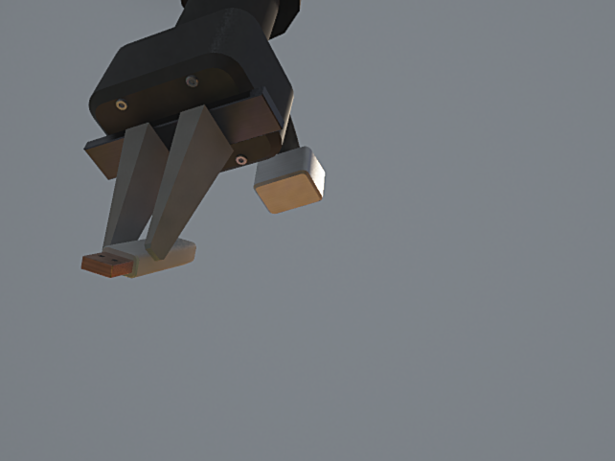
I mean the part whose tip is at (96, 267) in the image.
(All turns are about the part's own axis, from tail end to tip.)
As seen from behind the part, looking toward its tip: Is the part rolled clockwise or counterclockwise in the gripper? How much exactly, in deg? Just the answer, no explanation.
27 deg counterclockwise
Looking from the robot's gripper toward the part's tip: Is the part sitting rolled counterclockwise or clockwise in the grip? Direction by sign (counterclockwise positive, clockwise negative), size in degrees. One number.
27
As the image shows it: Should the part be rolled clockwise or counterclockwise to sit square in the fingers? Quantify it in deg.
27 deg counterclockwise
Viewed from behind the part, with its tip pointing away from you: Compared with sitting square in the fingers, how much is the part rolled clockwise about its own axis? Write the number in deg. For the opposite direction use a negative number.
-27
